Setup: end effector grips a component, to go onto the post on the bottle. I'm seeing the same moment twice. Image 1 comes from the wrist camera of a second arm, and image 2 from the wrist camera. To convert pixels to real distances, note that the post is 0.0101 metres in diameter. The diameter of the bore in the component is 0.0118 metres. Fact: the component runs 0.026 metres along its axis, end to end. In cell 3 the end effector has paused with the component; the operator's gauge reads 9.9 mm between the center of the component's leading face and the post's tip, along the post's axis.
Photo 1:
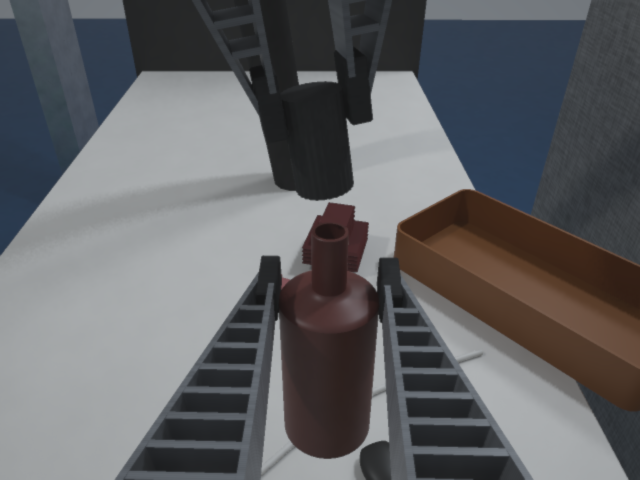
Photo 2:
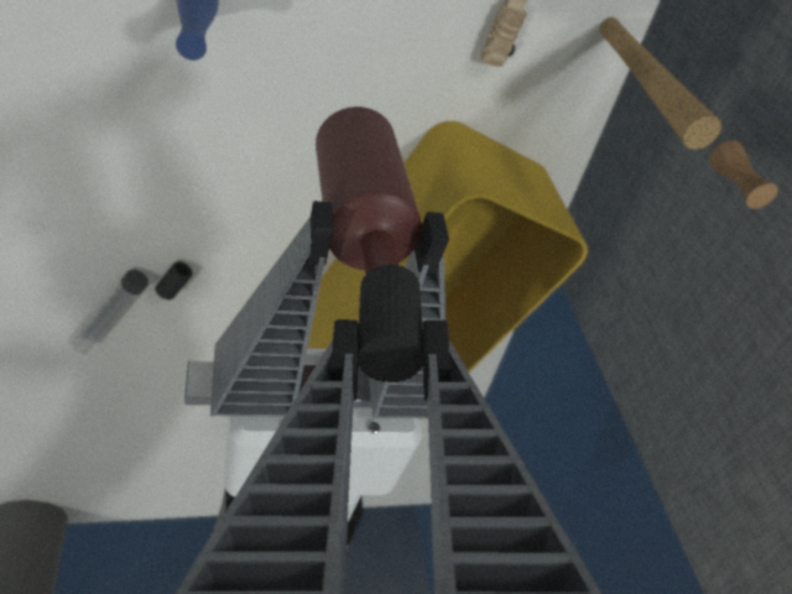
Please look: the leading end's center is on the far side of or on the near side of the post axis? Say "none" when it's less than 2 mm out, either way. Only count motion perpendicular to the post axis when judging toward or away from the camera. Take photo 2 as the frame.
near side

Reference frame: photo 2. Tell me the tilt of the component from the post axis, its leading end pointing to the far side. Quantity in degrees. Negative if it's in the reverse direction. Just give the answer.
+3

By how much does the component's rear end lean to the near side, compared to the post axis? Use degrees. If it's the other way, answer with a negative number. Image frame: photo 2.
+3

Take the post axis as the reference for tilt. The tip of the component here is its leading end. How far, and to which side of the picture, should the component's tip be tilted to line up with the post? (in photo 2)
8° to the left

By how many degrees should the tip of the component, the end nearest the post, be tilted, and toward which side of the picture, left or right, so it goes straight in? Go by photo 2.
8° to the left

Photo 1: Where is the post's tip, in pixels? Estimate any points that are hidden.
(330, 231)

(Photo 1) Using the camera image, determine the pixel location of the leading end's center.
(324, 186)

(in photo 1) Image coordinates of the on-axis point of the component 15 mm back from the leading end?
(317, 135)

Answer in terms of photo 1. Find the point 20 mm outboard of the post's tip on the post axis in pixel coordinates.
(331, 163)

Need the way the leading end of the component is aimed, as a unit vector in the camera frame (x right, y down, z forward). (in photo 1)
[0.14, 0.84, 0.53]

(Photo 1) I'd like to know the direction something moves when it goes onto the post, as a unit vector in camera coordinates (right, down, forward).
[0.00, 0.84, 0.54]

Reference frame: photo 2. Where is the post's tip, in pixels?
(385, 283)

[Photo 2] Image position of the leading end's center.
(390, 287)

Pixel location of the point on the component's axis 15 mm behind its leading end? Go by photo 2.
(390, 326)

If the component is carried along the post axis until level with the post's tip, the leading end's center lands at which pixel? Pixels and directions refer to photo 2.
(384, 263)

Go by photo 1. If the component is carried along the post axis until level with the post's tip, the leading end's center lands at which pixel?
(324, 218)

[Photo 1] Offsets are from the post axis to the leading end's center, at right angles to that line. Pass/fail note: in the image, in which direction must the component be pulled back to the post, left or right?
Right

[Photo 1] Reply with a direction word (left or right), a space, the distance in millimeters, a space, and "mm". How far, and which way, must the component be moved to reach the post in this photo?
right 1.6 mm

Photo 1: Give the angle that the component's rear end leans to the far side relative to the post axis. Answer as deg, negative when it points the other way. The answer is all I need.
0

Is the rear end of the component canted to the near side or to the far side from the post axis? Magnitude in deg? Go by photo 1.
0°
